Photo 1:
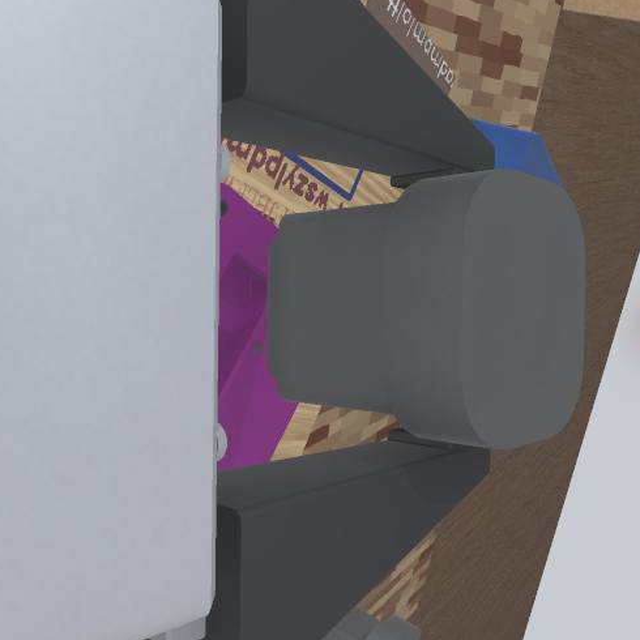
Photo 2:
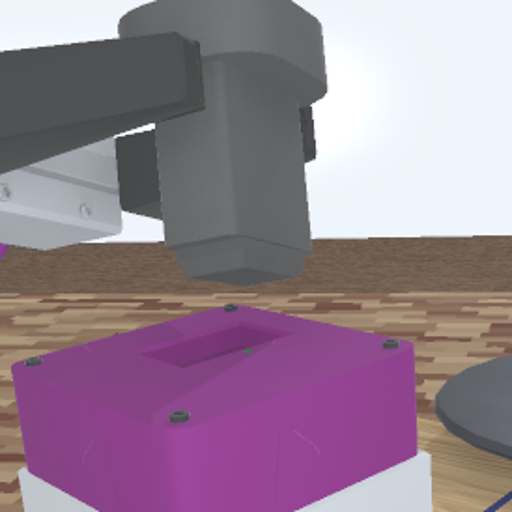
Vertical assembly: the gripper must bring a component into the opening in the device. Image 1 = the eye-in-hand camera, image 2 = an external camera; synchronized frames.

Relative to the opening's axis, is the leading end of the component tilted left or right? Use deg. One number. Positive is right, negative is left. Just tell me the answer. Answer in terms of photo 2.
0
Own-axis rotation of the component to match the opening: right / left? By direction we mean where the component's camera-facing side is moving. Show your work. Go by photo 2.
Across its leading end, its midline runs from (218, 282) to (272, 272)
Matched to the opening, that would run from (226, 282) to (264, 271)
So it's rolled about 22° right
Final answer: left
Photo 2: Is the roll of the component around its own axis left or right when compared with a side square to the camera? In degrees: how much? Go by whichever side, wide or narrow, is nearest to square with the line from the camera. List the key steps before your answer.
Across its leading end, its midline runs from (218, 282) to (272, 272)
Square to the camera, that would run from (213, 280) to (276, 274)
So it's rolled about 30° left
Final answer: left, 30 degrees
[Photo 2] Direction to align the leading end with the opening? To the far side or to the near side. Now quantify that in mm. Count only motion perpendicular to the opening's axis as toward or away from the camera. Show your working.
Photo 2: leading end at (245, 277), opening at (213, 342)
Photo 1: leading end at (293, 307), opening at (227, 332)
Let g be the gap along the axis, d the offset away from photo 2's camera, and s the offset to the right in photo 2
s ≈ 9.5 mm
In photo 2 it looks 15.7 mm out along the axis: 0.96 g + 0.27 d - 0.01 s = 15.7
In photo 1 it looks 11.4 mm out along the axis: 0.77 g - 0.49 d + 0.4 s = 11.4
Solving: g = 14.4 mm, d = 7.2 mm
Final answer: near side, 7.2 mm
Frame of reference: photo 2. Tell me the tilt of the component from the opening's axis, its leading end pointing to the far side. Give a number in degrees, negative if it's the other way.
-21
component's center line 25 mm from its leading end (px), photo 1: (370, 308)
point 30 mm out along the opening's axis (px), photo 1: (322, 376)
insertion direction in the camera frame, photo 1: [-0.84, -0.32, 0.43]
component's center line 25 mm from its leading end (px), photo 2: (236, 181)
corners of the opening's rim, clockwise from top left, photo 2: (135, 351), (239, 321), (289, 333), (183, 366)
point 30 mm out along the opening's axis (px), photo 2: (201, 224)
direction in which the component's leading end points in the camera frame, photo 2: [0.09, 0.99, -0.06]
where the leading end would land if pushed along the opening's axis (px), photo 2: (249, 331)
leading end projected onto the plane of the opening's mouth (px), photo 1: (249, 289)
